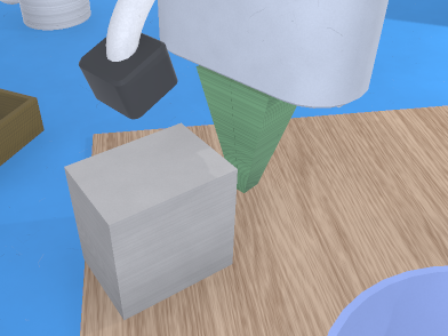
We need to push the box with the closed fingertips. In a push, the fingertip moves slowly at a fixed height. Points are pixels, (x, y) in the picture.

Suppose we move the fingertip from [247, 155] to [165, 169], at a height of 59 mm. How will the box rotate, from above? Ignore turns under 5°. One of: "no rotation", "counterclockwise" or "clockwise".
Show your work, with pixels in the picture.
In the picture, it goes mostly left.
The center of mass is at [153, 218]. Projected to the push's height, it's at [151, 192].
The push's line passes above the center of mass.
Pushing left, above the center of mass, turns it counterclockwise.
Answer: counterclockwise
